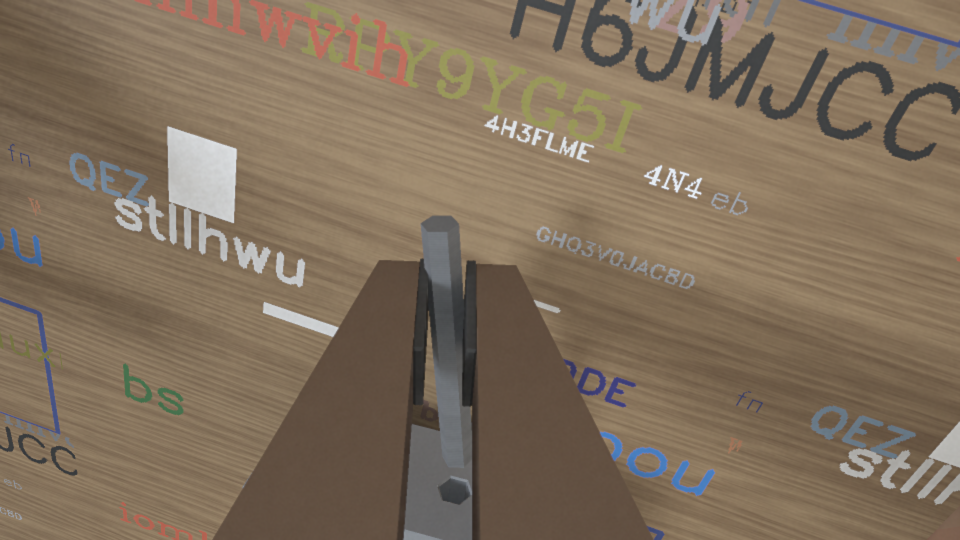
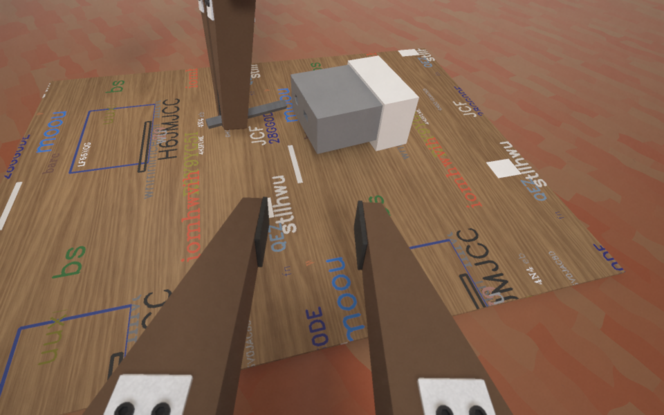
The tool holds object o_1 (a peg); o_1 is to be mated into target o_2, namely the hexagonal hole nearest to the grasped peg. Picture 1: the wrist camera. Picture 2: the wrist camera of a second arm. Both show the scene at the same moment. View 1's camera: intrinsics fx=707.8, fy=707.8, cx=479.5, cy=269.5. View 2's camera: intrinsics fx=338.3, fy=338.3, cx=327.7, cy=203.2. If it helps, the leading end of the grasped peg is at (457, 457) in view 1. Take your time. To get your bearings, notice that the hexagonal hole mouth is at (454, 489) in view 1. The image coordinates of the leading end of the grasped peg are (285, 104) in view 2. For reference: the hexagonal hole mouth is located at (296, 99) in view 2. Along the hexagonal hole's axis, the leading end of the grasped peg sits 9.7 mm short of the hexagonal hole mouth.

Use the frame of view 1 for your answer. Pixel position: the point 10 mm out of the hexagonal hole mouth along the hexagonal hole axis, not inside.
(458, 461)
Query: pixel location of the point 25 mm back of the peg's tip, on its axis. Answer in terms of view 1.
(451, 375)
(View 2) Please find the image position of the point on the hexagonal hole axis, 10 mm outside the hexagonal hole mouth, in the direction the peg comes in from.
(284, 102)
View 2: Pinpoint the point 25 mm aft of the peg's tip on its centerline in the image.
(255, 111)
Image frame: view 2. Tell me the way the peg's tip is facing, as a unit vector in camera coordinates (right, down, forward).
[0.87, -0.34, 0.36]
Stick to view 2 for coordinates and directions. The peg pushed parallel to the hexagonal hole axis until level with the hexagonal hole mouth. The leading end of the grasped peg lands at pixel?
(296, 101)
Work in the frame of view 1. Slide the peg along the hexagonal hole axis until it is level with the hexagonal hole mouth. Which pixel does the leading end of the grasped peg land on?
(454, 484)
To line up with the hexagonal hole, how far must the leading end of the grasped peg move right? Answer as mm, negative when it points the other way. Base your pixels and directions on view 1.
0
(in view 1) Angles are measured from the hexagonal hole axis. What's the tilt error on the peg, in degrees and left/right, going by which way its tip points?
8° right
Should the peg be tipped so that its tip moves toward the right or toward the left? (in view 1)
Its tip should move toward the left.
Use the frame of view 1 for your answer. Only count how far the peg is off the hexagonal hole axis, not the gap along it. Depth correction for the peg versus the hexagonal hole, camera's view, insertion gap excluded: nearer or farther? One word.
nearer
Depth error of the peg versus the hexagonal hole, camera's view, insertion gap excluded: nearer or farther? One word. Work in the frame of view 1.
farther
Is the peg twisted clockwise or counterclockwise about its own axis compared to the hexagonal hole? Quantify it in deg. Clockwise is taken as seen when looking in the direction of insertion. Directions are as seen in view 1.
8° counterclockwise
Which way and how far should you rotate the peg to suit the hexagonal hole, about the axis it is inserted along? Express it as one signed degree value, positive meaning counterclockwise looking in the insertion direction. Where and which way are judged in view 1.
-8°
